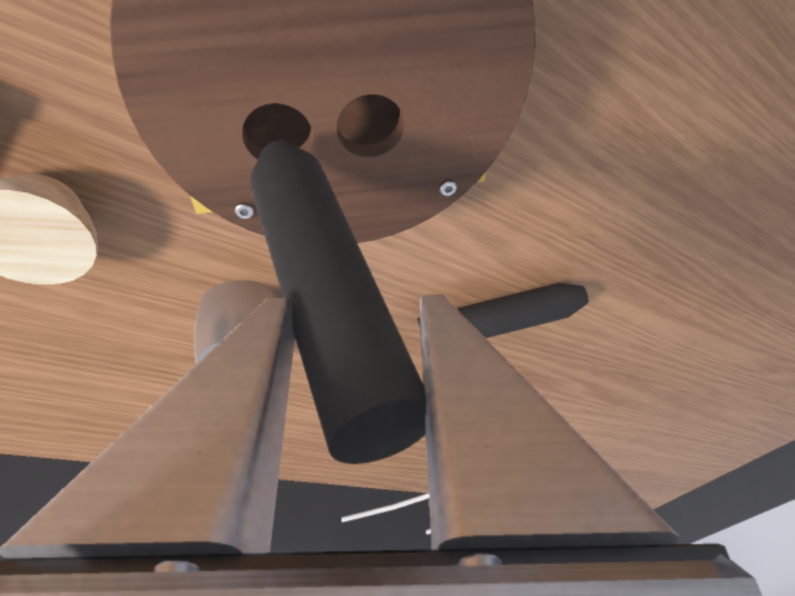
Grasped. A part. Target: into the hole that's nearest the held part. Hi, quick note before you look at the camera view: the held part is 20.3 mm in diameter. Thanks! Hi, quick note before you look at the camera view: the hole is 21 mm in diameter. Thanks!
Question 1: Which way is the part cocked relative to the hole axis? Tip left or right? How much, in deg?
left, 10°
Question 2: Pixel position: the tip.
(278, 157)
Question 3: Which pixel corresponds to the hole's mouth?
(278, 136)
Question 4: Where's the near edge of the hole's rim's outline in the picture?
(276, 103)
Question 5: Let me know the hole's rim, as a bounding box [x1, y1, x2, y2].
[242, 103, 313, 166]
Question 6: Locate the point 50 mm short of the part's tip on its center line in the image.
(322, 273)
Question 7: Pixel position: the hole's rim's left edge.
(242, 135)
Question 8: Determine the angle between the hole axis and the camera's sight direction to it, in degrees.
30°
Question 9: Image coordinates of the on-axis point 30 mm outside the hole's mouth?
(280, 196)
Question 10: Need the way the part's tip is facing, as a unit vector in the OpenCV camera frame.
[-0.34, -0.71, 0.62]
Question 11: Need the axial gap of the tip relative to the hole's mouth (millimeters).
11.3 mm
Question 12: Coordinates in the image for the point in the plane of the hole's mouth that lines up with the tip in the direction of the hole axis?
(278, 137)
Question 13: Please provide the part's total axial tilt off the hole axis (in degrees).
10°
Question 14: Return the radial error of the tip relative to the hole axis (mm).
0.2 mm
